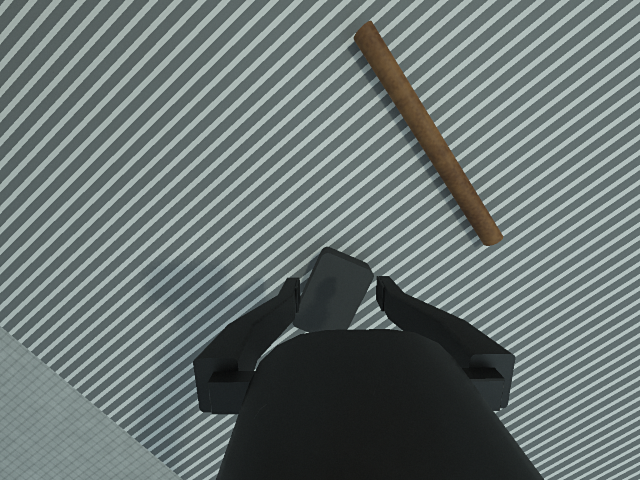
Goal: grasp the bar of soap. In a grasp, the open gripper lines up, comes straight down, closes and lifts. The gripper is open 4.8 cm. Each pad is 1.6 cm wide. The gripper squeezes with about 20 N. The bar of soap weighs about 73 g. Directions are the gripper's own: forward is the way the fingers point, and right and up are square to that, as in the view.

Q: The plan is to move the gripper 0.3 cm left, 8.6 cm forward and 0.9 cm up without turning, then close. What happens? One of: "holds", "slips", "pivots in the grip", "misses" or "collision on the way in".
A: slips

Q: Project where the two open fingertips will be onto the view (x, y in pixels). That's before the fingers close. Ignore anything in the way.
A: (302, 243) and (354, 242)
